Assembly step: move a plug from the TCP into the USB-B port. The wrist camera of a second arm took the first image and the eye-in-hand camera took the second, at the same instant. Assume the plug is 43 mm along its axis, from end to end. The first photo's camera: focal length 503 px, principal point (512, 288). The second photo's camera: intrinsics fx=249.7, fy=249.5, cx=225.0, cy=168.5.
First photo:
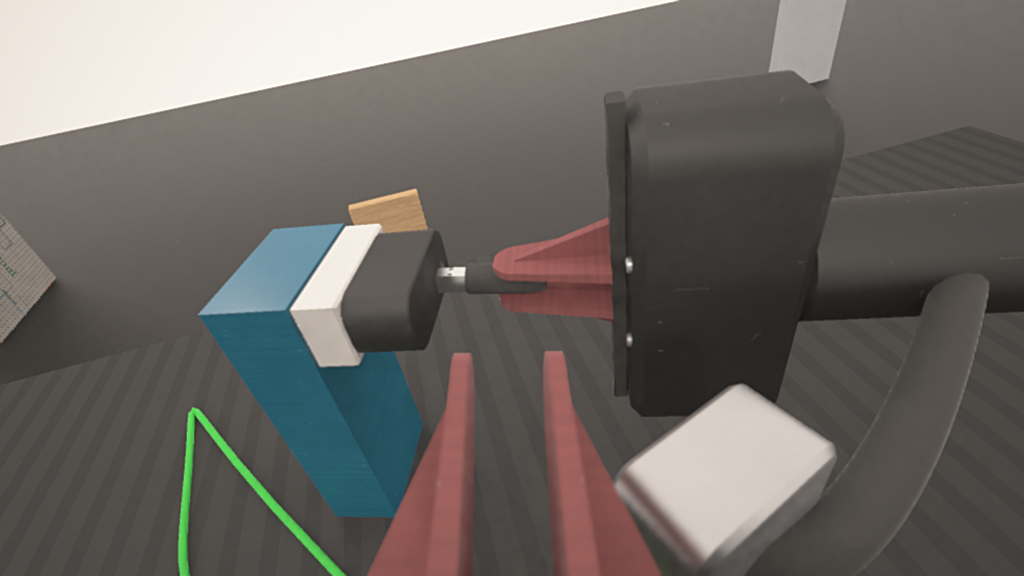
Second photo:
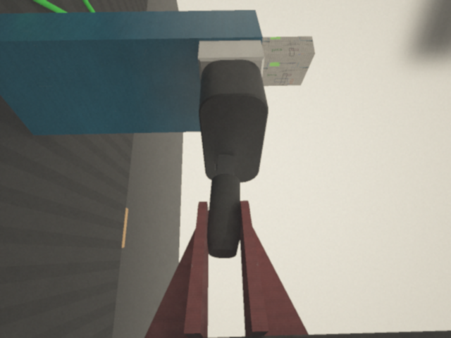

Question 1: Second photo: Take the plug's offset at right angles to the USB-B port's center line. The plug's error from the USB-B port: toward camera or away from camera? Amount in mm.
Toward camera, 7.5 mm.
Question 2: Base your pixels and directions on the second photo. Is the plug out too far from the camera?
No
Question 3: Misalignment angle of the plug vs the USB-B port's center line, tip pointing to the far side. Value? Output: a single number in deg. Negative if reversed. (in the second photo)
-0.2
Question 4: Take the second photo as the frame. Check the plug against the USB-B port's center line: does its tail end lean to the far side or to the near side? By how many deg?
0.2° to the far side
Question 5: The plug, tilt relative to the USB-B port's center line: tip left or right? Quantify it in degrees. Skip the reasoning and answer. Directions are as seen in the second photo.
3.4° right
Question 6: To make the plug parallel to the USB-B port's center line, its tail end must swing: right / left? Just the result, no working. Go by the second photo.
Right
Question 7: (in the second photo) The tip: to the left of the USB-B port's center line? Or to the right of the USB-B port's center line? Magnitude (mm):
1.5 mm right
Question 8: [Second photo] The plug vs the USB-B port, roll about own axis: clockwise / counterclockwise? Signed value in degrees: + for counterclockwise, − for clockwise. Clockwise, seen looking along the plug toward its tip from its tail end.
0.0
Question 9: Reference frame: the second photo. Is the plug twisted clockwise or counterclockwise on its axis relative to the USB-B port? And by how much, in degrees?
0.0°
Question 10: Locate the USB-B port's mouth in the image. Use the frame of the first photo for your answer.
(441, 271)
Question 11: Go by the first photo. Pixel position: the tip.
(438, 279)
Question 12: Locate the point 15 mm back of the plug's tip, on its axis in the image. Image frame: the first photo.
(474, 278)
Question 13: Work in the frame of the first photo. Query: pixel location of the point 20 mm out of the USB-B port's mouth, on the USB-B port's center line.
(488, 268)
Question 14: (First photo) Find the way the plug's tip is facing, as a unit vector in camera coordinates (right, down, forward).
[-0.99, 0.01, 0.12]
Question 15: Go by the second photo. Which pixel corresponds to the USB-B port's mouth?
(223, 169)
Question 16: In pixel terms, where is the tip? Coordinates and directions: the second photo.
(226, 160)
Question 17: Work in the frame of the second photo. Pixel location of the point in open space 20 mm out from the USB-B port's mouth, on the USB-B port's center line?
(224, 205)
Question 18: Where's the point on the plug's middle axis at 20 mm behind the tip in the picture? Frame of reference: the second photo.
(225, 197)
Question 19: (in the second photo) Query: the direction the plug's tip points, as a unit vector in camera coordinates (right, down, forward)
[0.04, -0.78, 0.63]
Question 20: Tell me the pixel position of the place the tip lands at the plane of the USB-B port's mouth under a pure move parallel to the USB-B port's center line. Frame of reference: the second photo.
(226, 159)
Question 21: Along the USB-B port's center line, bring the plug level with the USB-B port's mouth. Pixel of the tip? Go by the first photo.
(437, 279)
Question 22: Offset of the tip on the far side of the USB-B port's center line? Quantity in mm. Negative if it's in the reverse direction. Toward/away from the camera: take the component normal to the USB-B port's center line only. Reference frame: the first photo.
-6.9
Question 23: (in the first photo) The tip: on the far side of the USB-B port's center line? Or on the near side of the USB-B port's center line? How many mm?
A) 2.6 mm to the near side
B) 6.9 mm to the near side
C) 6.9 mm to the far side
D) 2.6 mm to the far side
B
